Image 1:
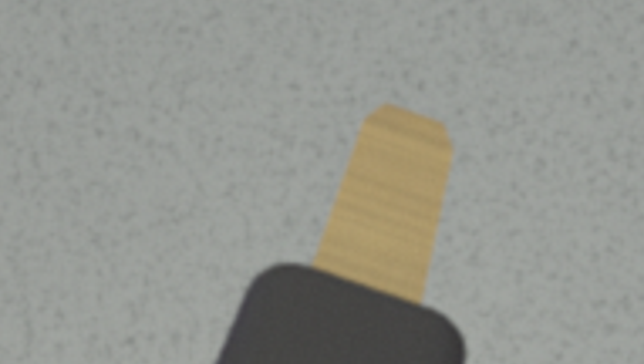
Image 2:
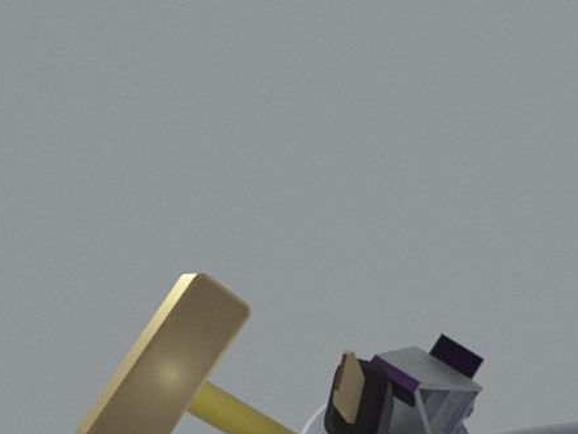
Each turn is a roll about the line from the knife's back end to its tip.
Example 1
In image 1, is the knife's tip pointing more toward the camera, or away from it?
Away
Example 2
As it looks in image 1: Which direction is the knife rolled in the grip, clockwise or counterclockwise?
Clockwise
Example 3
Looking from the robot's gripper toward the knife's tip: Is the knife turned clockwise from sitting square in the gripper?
Yes
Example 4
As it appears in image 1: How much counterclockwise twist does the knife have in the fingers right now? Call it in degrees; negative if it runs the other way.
-19
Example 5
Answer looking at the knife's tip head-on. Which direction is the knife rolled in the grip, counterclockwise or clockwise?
Counterclockwise
